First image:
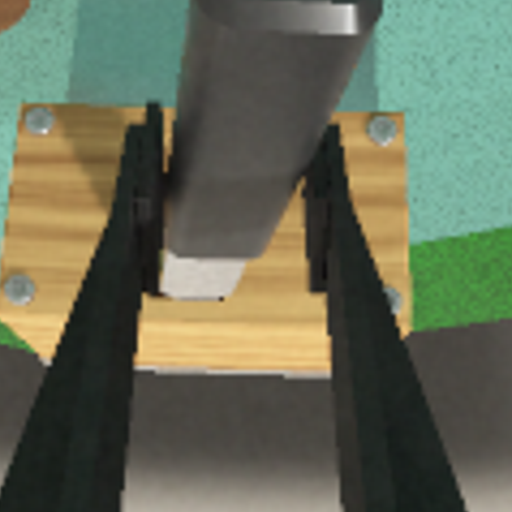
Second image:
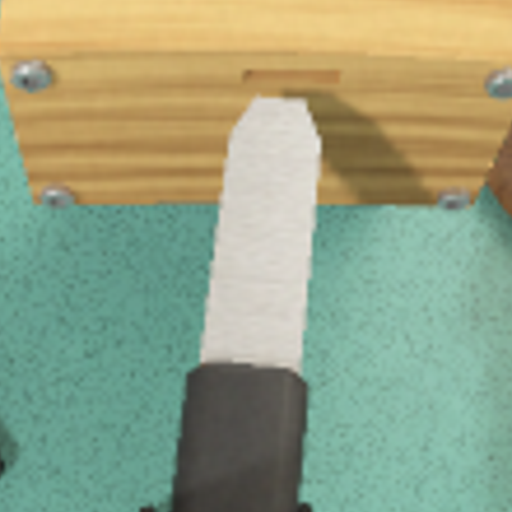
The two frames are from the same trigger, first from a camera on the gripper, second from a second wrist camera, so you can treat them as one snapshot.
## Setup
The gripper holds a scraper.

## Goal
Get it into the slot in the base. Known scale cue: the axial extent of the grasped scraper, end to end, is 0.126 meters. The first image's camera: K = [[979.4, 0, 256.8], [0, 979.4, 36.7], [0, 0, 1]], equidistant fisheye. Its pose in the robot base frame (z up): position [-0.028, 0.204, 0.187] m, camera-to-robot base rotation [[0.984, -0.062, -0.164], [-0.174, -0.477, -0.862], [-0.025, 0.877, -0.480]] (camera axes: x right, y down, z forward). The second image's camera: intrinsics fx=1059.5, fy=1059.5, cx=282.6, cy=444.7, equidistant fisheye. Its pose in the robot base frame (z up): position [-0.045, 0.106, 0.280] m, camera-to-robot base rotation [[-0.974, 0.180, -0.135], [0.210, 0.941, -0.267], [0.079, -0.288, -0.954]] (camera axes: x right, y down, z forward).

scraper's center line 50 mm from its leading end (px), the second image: [247, 391]
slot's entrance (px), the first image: [185, 292]
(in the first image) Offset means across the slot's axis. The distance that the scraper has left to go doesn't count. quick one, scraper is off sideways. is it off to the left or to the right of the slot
to the right
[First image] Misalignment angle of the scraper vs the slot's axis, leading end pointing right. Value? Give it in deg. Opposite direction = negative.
-7
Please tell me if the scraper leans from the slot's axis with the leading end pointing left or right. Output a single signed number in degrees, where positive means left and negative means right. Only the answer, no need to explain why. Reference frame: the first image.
7
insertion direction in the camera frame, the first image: [0.00, 0.48, 0.88]
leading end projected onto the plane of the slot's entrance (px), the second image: [278, 65]
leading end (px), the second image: [280, 100]
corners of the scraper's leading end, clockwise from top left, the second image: [256, 96], [304, 101], [304, 104], [256, 99]
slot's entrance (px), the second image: [291, 75]
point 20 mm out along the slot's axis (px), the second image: [296, 177]
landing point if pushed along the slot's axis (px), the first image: [196, 305]
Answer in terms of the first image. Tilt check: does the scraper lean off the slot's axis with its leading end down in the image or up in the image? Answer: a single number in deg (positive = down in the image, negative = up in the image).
0
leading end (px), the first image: [194, 297]
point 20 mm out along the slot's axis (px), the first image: [179, 268]
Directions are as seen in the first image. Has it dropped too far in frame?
Yes
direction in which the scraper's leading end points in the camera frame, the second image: [0.09, -0.95, 0.29]
